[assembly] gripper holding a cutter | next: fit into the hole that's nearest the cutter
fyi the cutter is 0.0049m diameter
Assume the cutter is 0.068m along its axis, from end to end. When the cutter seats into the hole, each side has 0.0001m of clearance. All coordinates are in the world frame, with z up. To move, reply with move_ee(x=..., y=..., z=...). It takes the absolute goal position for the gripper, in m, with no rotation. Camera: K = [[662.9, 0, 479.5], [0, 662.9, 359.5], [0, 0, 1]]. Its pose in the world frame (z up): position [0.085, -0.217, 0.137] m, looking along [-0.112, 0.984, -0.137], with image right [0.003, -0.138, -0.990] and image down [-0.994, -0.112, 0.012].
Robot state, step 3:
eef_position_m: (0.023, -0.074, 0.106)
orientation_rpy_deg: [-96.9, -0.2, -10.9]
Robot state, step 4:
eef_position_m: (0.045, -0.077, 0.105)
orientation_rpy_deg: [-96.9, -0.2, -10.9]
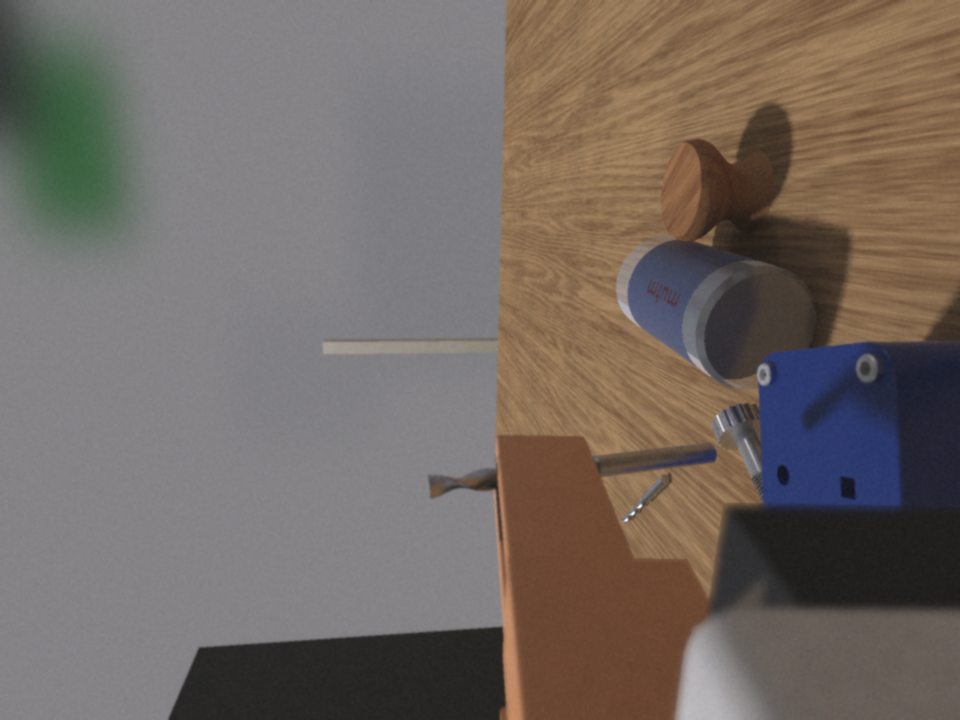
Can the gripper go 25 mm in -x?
move_ee(x=0.020, y=-0.077, z=0.105)
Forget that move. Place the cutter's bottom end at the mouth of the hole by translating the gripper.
move_ee(x=0.038, y=-0.075, z=0.085)
